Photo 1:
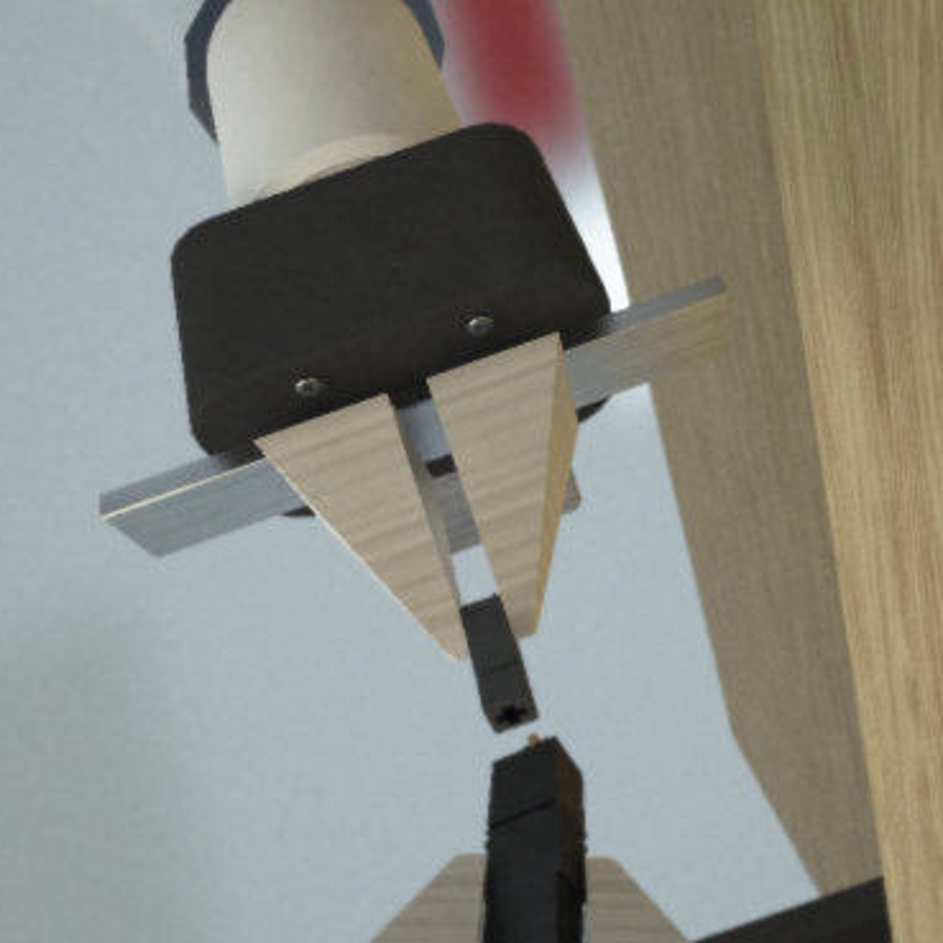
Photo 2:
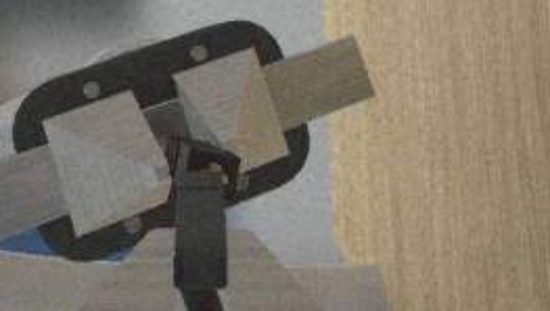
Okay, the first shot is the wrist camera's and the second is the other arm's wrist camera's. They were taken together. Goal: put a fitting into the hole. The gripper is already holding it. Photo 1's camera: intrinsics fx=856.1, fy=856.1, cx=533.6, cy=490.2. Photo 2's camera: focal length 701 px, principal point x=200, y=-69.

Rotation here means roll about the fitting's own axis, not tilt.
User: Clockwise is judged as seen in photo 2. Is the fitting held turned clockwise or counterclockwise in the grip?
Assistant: clockwise

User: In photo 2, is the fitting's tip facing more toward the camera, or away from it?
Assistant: toward

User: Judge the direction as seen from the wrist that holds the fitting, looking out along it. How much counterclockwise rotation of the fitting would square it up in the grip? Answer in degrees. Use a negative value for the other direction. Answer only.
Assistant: -30

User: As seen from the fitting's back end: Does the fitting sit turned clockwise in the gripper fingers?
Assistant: no
